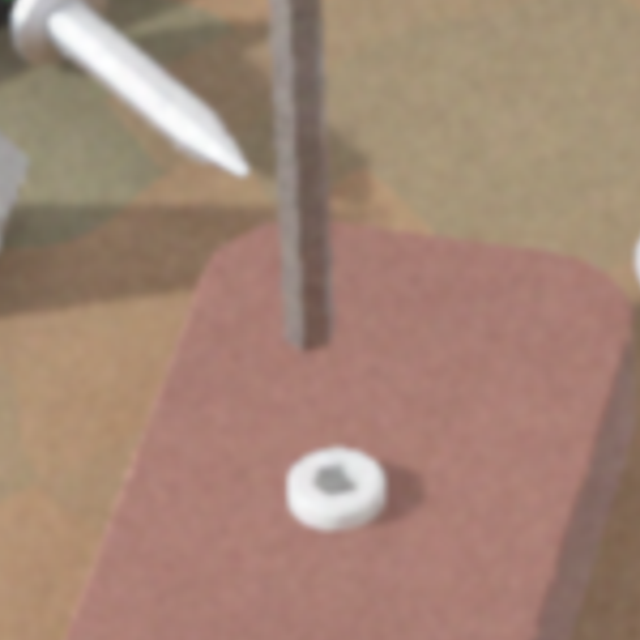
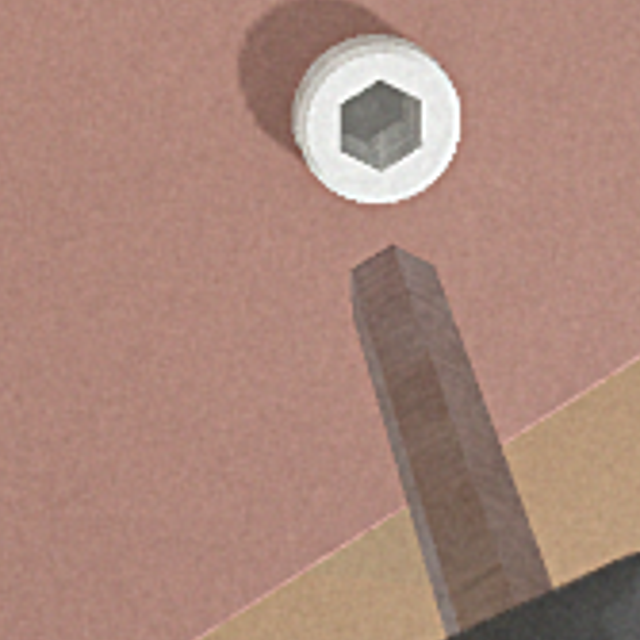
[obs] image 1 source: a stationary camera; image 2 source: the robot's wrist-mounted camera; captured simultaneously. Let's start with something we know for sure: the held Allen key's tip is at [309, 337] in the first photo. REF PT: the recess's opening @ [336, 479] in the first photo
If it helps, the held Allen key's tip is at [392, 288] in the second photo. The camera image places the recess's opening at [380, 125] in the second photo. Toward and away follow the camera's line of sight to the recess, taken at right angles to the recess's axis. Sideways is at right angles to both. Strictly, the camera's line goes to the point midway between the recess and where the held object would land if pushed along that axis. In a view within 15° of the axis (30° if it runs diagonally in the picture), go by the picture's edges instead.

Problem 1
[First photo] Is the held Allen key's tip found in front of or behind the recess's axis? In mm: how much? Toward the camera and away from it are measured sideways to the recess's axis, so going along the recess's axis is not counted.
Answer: behind, 4 mm
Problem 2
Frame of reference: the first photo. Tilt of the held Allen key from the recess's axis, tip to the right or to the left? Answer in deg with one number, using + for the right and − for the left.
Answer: -0.7
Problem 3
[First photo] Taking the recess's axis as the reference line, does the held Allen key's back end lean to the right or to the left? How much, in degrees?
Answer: right, 0.7°
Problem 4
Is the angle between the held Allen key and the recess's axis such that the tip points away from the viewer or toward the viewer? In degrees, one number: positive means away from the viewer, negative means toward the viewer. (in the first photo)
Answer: -3.2
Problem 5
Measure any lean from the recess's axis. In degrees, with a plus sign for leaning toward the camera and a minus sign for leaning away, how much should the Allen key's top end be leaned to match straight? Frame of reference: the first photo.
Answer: +3.2°
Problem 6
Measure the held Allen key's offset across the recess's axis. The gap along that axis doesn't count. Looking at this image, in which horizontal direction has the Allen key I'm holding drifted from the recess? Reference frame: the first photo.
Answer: To the left.
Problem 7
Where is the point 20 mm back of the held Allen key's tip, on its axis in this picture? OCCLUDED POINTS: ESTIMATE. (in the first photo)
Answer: [301, 139]
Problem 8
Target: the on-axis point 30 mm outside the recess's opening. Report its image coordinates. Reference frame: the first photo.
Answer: [321, 201]
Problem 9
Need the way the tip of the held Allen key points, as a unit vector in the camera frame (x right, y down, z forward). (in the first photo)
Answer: [-0.01, 0.66, 0.75]
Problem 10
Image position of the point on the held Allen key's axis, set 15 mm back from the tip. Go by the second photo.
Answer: [436, 420]
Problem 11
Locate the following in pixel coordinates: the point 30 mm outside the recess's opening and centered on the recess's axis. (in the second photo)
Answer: [503, 336]
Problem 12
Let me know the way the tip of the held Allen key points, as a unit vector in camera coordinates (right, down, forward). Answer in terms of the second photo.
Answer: [-0.05, -0.19, 0.98]
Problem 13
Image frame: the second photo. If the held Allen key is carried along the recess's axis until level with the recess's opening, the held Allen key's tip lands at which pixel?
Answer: [350, 205]
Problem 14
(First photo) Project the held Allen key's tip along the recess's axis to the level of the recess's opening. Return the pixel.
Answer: [316, 449]
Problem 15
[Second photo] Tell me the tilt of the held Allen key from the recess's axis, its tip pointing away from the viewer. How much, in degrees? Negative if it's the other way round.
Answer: -0.4
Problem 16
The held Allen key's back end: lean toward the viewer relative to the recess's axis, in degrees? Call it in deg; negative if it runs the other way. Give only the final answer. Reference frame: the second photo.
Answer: -0.4
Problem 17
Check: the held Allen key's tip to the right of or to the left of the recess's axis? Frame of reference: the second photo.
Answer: left
